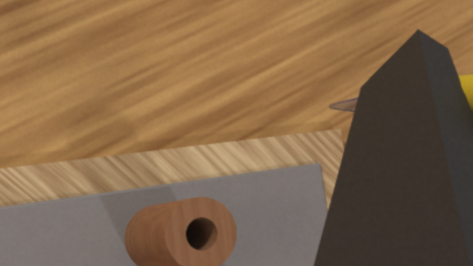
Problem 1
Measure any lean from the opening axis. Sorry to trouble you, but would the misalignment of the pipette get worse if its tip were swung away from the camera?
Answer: Yes
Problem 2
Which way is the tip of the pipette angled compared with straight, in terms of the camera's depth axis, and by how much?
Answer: Away from the camera, 6.0°
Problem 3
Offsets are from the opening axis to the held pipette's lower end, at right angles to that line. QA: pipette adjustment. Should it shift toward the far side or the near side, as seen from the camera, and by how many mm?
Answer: Near side, 20.7 mm
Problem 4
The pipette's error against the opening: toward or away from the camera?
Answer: Away
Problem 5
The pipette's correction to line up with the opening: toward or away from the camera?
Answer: Toward
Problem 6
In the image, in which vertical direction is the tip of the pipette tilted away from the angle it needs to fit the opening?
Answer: Up
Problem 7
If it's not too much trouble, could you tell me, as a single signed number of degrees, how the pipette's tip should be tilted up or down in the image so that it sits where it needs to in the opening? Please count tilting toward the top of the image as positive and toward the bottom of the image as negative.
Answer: -6.0°
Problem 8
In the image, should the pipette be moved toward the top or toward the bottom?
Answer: Bottom
